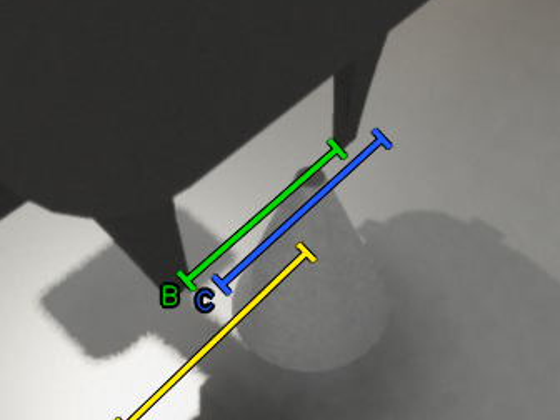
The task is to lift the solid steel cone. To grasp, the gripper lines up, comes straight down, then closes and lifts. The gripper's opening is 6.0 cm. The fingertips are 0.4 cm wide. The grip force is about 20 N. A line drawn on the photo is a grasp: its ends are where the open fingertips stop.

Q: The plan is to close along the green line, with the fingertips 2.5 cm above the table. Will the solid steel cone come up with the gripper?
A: No.
